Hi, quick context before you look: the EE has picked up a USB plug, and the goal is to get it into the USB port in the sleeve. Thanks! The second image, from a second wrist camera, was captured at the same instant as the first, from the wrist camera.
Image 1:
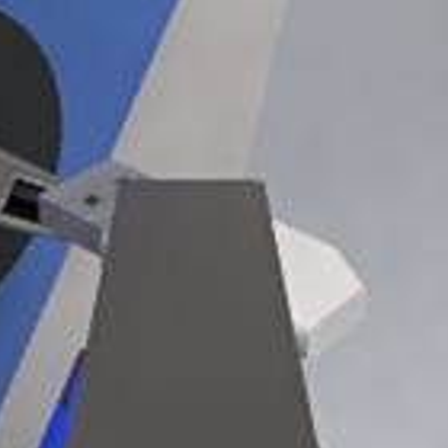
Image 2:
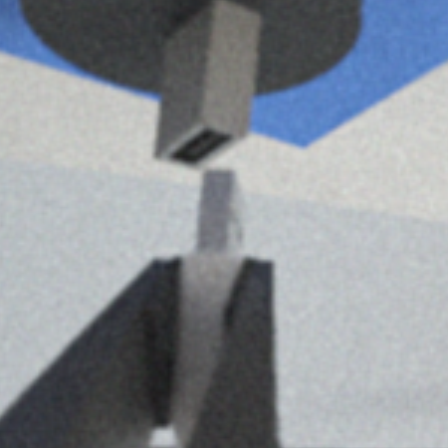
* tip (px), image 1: (75,190)
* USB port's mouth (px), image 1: (38,205)
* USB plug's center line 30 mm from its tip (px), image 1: (268,288)
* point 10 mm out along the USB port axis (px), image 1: (95,234)
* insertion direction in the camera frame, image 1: [-0.75, -0.35, 0.56]
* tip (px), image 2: (225,187)
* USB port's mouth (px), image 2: (199,146)
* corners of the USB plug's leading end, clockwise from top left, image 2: (201,168), (235,168), (246,205), (215,205)
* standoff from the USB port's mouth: 5.5 mm
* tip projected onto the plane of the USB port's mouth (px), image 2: (228,151)
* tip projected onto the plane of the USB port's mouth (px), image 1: (44,175)
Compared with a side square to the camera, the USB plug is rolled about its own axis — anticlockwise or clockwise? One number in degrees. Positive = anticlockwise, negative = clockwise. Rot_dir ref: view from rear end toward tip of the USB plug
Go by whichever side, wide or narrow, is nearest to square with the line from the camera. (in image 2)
10.1
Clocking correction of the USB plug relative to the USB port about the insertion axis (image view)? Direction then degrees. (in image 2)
CW 37.4 deg
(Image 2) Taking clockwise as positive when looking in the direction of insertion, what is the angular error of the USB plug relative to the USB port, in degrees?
-37.4°
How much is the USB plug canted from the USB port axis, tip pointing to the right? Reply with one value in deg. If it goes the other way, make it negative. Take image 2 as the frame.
0.2
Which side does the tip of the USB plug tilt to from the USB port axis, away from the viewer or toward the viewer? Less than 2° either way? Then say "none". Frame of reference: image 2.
none
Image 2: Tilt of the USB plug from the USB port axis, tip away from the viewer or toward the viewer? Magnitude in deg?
away, 0.5°
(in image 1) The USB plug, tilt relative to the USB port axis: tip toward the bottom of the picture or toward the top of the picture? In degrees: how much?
up, 0.4°
